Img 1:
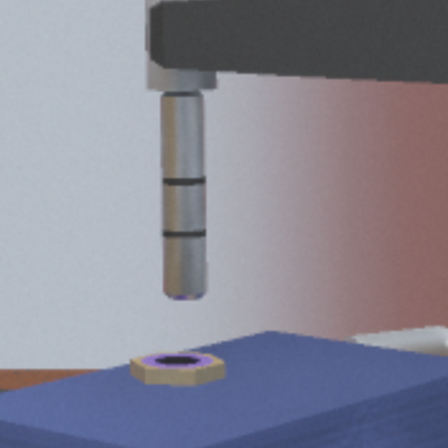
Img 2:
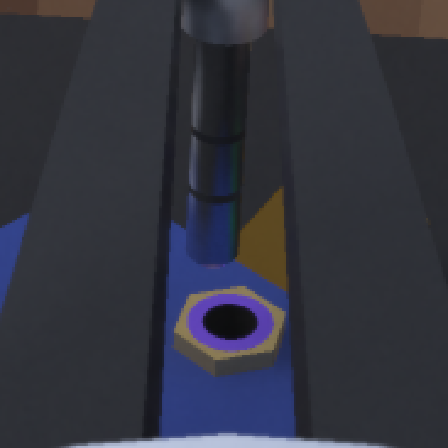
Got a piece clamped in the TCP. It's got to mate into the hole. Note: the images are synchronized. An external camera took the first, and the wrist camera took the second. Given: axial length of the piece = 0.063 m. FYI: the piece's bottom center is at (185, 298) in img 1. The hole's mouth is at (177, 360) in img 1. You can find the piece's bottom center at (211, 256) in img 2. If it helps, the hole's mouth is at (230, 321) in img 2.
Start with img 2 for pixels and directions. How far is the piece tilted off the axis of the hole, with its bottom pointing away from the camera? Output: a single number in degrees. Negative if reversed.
-0.2

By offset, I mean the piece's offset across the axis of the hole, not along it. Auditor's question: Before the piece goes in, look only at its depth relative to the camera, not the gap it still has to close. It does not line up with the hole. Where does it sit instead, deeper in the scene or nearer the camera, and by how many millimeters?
Nearer the camera, 1.1 mm

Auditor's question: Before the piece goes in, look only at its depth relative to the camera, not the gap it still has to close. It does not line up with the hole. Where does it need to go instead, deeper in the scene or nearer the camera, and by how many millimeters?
Deeper in the scene, 1.1 mm

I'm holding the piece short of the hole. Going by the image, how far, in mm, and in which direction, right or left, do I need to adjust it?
2.5 mm, right

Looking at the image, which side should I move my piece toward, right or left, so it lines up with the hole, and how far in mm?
Right, 2.5 mm

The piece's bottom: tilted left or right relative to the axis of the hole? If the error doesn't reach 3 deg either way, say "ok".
ok
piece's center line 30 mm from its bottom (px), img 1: (181, 89)
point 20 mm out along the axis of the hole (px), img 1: (175, 223)
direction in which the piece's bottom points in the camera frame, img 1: [0.02, 1.00, 0.01]
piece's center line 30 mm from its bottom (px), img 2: (224, 23)
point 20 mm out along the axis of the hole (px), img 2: (235, 172)
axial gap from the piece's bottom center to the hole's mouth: 9.5 mm
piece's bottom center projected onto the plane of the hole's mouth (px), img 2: (209, 327)
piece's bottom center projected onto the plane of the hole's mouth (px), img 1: (185, 364)
